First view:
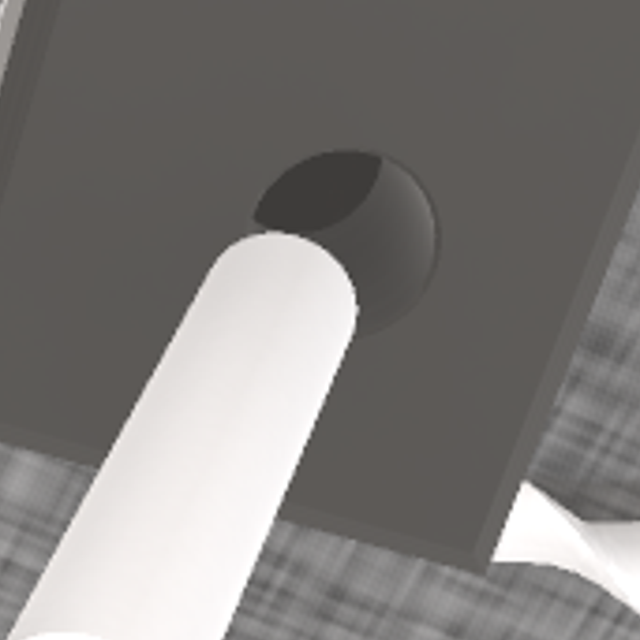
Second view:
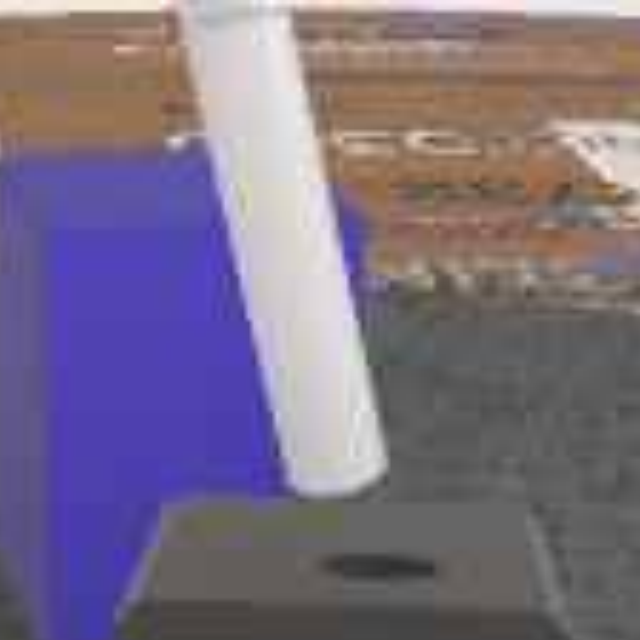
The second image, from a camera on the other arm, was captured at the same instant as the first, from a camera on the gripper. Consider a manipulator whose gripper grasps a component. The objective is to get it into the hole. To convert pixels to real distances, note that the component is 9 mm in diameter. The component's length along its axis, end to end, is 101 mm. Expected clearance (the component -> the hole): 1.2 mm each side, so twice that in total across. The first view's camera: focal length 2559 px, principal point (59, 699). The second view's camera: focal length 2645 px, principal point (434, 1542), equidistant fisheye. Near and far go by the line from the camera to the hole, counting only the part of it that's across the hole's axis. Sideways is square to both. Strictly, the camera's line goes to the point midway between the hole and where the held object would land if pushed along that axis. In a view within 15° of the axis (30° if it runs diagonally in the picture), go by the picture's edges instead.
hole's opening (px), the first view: (341, 245)
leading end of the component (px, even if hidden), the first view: (283, 298)
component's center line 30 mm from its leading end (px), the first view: (157, 555)
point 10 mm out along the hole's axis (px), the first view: (361, 289)
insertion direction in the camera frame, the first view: [-0.01, -0.42, 0.91]
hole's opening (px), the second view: (379, 566)
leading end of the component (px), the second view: (339, 480)
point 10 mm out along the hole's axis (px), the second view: (383, 461)
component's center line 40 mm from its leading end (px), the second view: (245, 67)
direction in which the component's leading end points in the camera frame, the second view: [0.18, 0.67, 0.72]
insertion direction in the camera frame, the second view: [-0.05, 0.84, 0.54]
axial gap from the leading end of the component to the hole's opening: 8 mm
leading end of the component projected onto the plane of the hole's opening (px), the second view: (336, 569)
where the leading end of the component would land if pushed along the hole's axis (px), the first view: (270, 260)

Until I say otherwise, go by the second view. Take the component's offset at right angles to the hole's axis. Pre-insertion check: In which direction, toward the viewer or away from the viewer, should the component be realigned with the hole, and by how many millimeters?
Away from the viewer, 2 mm

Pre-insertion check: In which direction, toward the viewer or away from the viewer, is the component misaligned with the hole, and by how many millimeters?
Toward the viewer, 2 mm

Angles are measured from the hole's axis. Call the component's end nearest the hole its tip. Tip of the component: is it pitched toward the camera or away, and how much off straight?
Away, 14°

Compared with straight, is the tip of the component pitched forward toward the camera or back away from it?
The tip is pitched back away from the camera.

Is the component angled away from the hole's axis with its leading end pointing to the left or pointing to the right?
right

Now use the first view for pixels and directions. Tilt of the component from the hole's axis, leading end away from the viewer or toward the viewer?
toward

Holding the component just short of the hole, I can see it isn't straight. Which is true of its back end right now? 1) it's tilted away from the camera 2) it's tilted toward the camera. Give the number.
1
